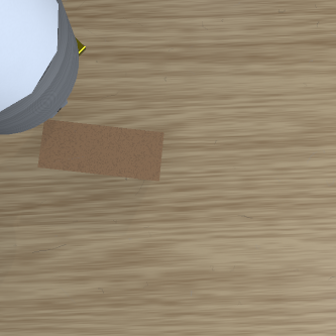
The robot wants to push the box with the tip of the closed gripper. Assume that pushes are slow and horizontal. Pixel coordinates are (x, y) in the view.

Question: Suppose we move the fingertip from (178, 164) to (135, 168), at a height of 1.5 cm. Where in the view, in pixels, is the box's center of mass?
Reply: (103, 151)

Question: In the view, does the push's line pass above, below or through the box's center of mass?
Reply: Below it

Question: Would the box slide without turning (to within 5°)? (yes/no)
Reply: no
